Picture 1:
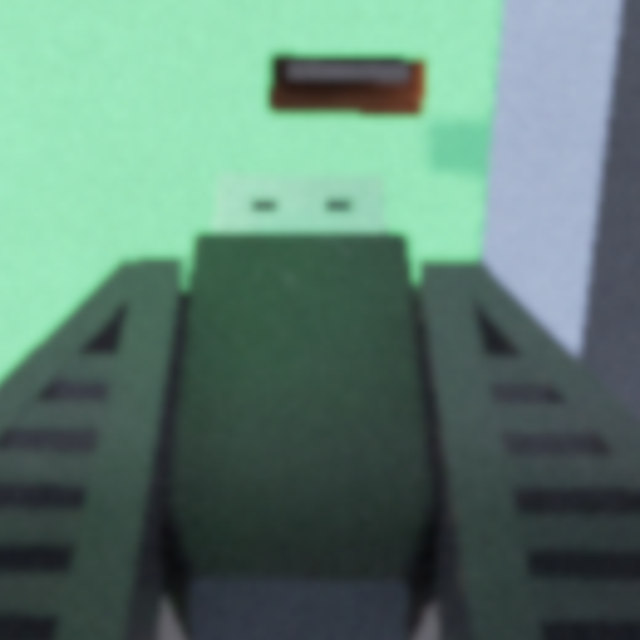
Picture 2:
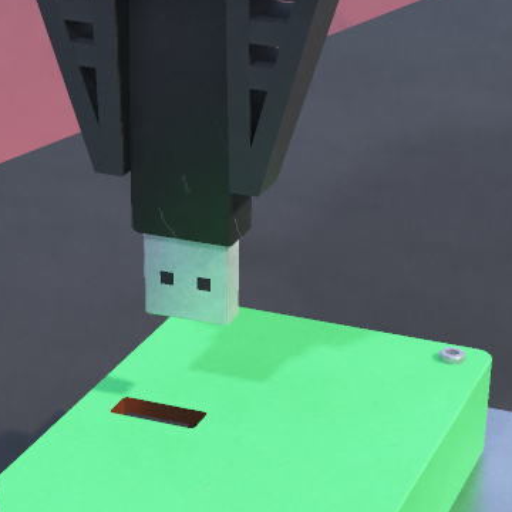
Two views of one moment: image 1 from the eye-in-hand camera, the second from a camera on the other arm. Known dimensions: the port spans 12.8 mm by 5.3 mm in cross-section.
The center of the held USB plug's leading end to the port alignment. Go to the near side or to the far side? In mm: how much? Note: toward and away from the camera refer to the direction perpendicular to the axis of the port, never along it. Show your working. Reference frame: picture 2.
Picture 2: leading end at (191, 313), port at (158, 412)
Picture 1: leading end at (301, 200), port at (347, 85)
Let g be the gap along the axis, d the offset away from picture 2's camera, and s the offset to the right in picture 2
s ≈ 4.7 mm
In picture 2 it looks 13.4 mm out along the axis: 0.89 g + 0.46 d - 0.01 s = 13.4
In picture 1 it looks 8.2 mm out along the axis: 0.36 g + 0.88 d + 0.3 s = 8.2
Solving: g = 14.1 mm, d = 1.9 mm
Answer: 1.9 mm to the near side
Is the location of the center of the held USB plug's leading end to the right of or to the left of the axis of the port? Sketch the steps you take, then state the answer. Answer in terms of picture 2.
Leading end at (191, 313), port at (158, 412)
Gap along the axis ≈ 14.1 mm
Pushed straight in, it lands at (192, 406)
Its miss has a component of 33.6 px right
Scale that way ≈ 7.2 px/mm
Offset = 33.6 / 7.2 = 4.7 mm
Answer: Right
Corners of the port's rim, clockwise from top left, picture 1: (267, 52), (429, 55), (425, 118), (266, 114)
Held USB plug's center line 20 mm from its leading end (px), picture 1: (300, 331)
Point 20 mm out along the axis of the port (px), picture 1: (352, 190)
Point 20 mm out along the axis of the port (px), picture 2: (156, 279)
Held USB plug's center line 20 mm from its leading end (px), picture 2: (191, 173)
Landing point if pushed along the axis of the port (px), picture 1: (301, 126)
